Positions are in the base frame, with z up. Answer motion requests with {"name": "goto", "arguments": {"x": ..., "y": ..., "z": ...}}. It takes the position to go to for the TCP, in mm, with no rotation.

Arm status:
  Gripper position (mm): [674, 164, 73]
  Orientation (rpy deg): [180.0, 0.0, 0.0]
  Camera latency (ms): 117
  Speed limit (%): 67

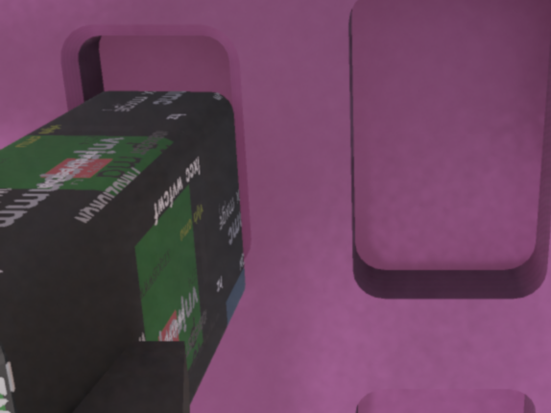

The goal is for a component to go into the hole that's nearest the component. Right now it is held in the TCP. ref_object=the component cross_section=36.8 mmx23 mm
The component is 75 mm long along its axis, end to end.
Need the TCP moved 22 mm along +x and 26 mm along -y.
{"name": "goto", "arguments": {"x": 696, "y": 138, "z": 73}}
